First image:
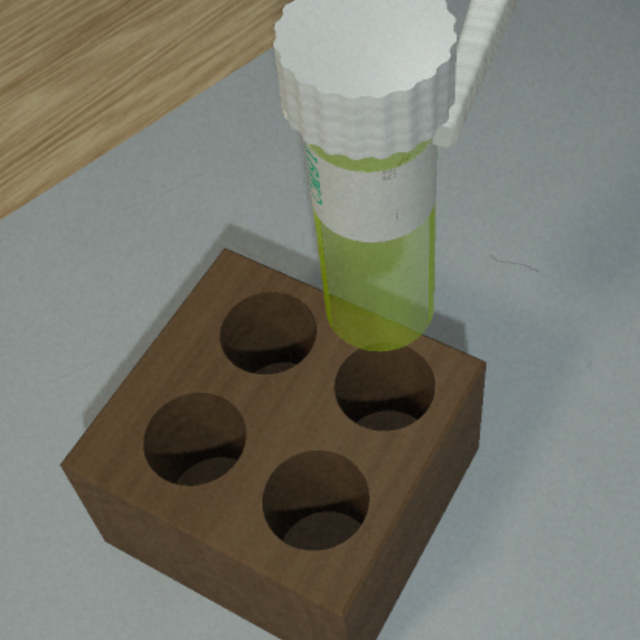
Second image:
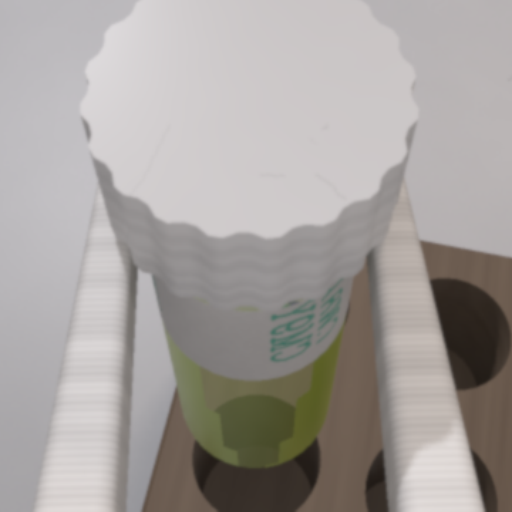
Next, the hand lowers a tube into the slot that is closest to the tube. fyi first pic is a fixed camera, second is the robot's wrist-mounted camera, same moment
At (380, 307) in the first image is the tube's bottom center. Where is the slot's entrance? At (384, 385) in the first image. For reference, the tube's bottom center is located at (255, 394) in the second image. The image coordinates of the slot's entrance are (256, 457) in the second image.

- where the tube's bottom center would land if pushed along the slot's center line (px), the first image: (384, 386)
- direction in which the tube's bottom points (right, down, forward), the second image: [0.01, 0.53, 0.85]
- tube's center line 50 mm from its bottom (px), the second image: (252, 253)
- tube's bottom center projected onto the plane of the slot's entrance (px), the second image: (256, 455)
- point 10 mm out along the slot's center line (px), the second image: (256, 442)
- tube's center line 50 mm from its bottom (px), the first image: (371, 159)
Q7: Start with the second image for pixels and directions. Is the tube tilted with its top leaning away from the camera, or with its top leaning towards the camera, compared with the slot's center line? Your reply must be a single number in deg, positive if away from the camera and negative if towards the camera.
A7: 0
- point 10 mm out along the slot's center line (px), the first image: (383, 365)
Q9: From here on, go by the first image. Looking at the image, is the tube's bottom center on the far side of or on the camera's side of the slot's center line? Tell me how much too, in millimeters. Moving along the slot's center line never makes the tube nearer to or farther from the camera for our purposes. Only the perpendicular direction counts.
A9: camera's side, 0.3 mm
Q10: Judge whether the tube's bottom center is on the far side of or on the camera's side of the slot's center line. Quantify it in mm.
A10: camera's side, 0.3 mm
